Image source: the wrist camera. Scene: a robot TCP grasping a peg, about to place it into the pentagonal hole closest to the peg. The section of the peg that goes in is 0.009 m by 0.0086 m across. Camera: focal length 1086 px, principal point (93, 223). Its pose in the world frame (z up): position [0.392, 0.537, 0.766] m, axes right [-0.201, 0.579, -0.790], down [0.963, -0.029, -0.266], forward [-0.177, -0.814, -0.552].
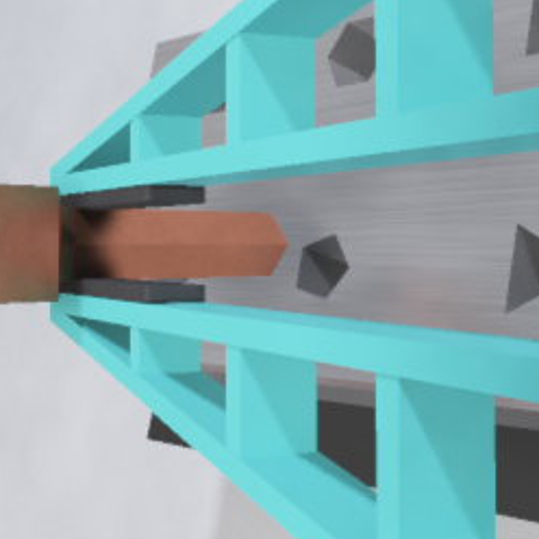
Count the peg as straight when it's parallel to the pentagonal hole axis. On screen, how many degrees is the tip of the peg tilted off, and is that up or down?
13°, up

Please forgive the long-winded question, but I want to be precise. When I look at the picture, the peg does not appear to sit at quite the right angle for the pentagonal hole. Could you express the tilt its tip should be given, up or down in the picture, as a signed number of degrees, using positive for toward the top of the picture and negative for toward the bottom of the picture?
-13°

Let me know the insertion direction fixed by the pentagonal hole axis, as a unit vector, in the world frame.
[0.00, 0.00, -1.00]

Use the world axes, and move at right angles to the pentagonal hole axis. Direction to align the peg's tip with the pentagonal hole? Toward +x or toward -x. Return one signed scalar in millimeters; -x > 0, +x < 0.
0

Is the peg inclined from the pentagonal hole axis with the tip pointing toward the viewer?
no

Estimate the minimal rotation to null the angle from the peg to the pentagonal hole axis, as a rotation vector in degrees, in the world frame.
[3, -15, 0]

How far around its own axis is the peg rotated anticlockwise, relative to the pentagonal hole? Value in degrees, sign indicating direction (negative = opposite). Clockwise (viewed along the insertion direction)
0

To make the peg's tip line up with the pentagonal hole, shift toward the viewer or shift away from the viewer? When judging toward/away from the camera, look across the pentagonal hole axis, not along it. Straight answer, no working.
away

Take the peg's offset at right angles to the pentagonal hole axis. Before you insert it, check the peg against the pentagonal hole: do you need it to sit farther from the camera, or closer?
Farther

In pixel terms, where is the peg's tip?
(264, 244)

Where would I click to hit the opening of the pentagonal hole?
(321, 267)

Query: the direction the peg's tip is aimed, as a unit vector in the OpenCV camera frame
[0.78, 0.01, 0.62]

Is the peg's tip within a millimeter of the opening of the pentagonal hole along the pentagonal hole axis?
no

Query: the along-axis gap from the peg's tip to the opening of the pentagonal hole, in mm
13 mm

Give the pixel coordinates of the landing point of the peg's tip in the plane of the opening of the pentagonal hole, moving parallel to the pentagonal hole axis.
(327, 267)
